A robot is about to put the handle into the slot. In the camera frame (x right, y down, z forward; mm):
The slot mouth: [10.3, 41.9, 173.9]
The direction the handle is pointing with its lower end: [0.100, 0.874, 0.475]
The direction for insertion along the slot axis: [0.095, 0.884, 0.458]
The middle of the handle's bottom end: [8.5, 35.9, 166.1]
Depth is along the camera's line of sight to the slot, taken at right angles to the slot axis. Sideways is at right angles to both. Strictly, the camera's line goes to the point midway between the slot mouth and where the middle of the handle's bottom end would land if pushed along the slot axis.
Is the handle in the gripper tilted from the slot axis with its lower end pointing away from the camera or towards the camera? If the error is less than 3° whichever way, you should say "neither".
neither

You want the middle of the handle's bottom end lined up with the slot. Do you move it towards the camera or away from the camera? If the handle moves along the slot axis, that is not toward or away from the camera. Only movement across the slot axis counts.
away

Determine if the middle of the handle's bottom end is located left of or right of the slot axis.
left
